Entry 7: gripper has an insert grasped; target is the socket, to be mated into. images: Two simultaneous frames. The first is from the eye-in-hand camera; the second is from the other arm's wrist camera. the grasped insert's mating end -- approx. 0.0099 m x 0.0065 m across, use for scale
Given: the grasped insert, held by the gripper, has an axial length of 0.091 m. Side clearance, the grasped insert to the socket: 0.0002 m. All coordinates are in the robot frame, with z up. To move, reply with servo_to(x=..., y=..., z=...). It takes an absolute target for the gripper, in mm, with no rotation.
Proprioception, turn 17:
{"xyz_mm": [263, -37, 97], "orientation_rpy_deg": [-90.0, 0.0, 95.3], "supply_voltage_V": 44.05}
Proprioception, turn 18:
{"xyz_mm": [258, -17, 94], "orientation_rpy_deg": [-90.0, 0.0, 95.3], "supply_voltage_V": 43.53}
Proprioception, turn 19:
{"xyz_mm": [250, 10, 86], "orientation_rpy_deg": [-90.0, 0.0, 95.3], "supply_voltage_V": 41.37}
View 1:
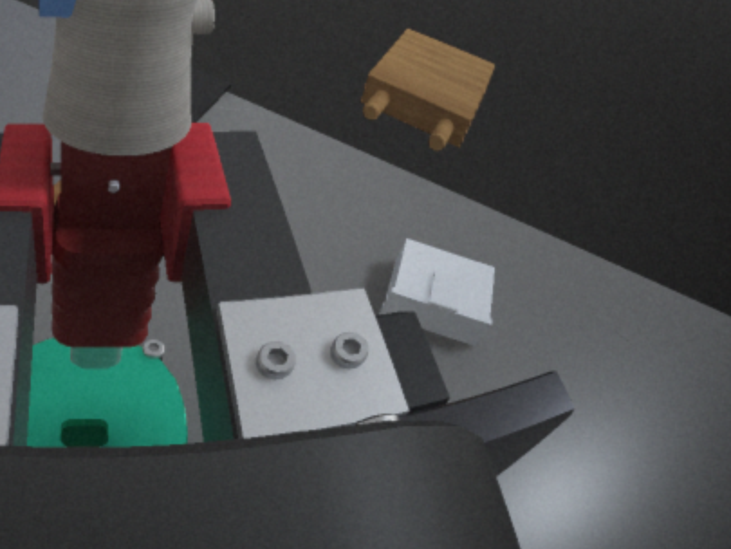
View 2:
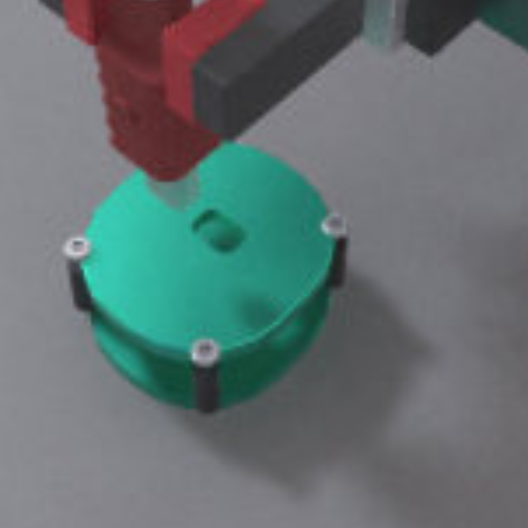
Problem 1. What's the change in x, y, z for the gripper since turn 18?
[-8, 27, -8]
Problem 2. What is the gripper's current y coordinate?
10 mm
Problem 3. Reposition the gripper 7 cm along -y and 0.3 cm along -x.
servo_to(x=247, y=-60, z=86)
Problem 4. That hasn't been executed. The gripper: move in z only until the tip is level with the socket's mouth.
servo_to(x=250, y=10, z=68)
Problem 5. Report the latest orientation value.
[-90.0, 0.0, 95.3]
